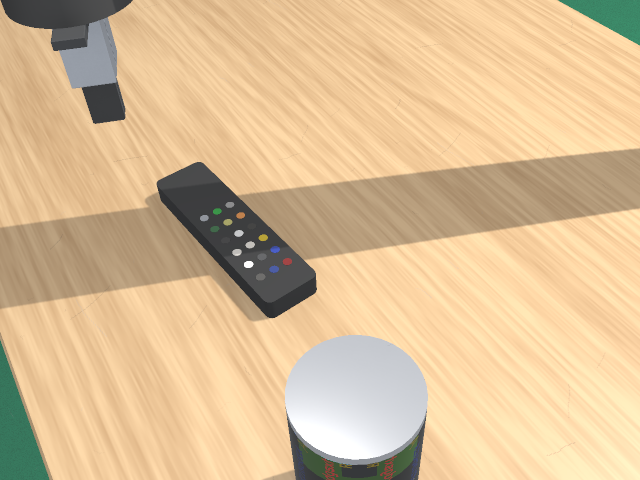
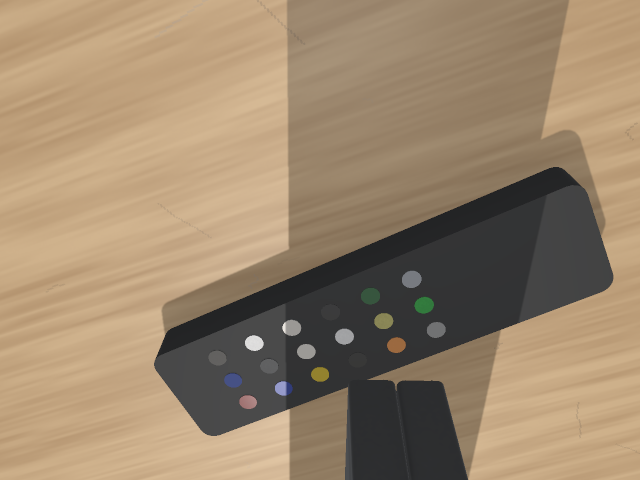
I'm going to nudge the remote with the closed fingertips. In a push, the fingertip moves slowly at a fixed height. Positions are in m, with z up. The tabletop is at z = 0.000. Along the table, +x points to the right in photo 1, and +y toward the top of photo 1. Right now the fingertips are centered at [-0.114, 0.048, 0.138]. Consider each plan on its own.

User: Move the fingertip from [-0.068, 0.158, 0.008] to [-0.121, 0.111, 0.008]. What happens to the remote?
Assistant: It slides, and turns counterclockwise by about 30° (seen from above).

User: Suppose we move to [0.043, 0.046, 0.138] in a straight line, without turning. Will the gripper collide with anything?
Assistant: No

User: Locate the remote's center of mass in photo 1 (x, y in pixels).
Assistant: [232, 233]
